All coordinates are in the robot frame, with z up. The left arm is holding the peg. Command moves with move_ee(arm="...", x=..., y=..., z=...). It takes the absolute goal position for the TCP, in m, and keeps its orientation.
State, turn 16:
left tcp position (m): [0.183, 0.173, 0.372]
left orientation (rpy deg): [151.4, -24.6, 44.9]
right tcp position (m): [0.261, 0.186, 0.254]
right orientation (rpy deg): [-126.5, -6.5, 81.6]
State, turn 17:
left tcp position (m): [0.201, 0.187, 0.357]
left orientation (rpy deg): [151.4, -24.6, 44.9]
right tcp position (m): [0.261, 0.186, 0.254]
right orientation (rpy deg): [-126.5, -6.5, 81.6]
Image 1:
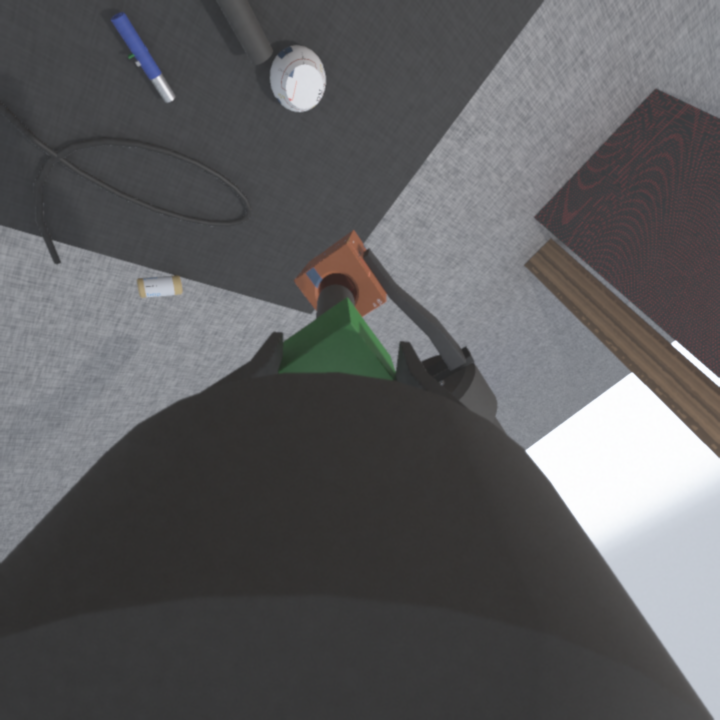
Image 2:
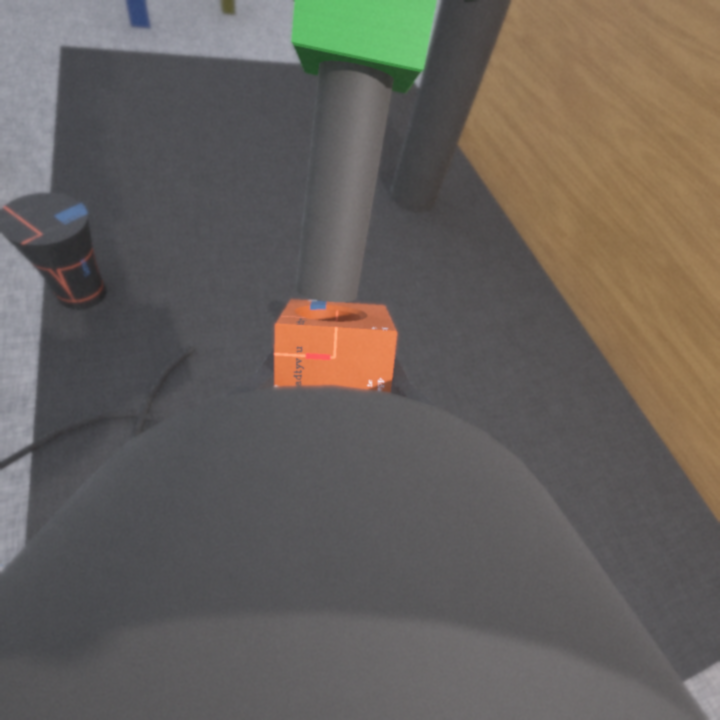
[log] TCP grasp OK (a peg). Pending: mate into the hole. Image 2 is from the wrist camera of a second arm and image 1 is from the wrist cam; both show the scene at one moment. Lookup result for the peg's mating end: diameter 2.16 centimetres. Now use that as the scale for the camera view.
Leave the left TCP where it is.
move_ee(arm="left", x=0.201, y=0.187, z=0.357)

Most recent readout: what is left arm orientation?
[151.4, -24.6, 44.9]

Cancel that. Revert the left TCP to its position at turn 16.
move_ee(arm="left", x=0.183, y=0.173, z=0.372)
